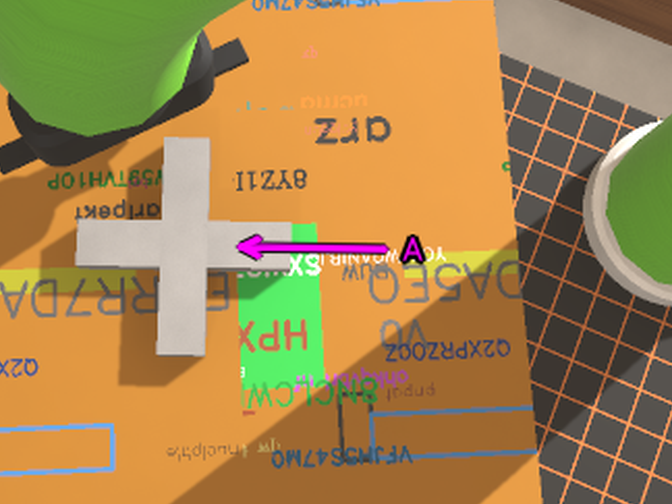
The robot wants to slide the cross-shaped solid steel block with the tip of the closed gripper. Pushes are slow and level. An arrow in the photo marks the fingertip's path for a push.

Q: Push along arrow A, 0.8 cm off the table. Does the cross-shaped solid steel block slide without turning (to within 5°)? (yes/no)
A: yes
